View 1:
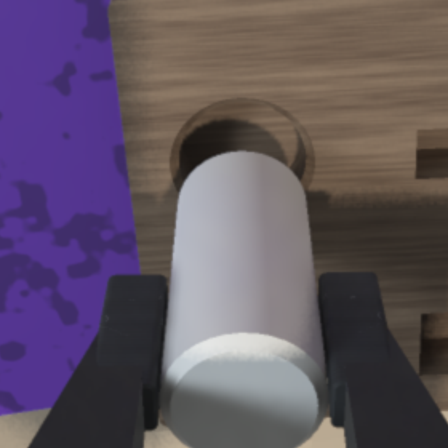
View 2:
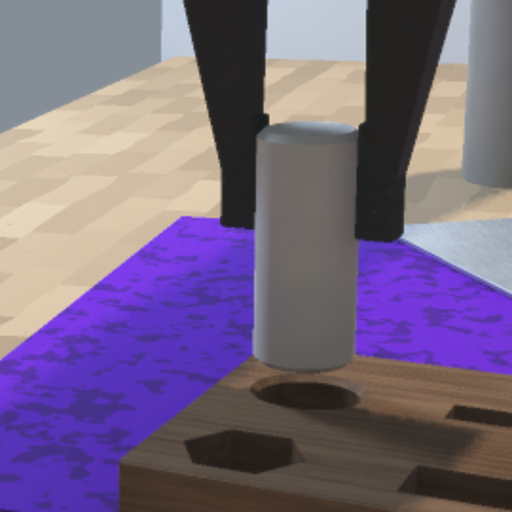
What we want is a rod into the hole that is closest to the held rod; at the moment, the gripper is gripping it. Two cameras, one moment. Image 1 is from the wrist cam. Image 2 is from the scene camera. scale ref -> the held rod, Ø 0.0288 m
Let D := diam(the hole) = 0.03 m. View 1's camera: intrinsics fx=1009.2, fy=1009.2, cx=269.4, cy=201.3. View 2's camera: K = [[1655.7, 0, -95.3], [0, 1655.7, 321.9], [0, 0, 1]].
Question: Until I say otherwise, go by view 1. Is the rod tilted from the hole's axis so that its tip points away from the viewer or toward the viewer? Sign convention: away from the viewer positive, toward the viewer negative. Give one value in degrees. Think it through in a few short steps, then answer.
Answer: Tip at x=242, y=203
50 mm back along its center line: x=243, y=341
If it were straight, that would be at x=246, y=339
The difference has a component of 2.6 px away from the viewer
At about 4.37 px/mm, that's 2.6 / 4.37 = 0.6 mm
Its back end leans asin(0.6 / 50) = 1° that way, so its tip points toward the viewer
So: -1
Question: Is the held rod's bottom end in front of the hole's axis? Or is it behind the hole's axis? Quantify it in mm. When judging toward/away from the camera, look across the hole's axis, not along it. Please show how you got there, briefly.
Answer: View 1: tip at x=242, y=203, hole at x=242, y=164
View 2: tip at x=303, y=360, hole at x=308, y=391
Let g be the gap along the axis, d the offset away from view 1's camera, and s the offset to the right in view 1
s ≈ -0.4 mm
In view 1 it looks 8.8 mm out along the axis: 0.46 g + 0.89 d = 8.8
In view 2 it looks 8.9 mm out along the axis: 0.95 g - 0.3 d - 0.1 s = 8.9
Solving: g = 10.7 mm, d = 4.4 mm
So: Behind, 4.4 mm
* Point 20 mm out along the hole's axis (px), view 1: x=244, y=207
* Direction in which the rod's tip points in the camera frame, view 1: [-0.03, -0.50, 0.86]
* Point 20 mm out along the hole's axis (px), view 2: x=311, y=326
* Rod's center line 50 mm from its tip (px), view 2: x=307, y=191
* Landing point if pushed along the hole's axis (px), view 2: x=302, y=395
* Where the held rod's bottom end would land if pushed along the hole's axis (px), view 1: x=241, y=181
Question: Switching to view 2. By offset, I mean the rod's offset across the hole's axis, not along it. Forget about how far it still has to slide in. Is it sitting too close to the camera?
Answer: Yes
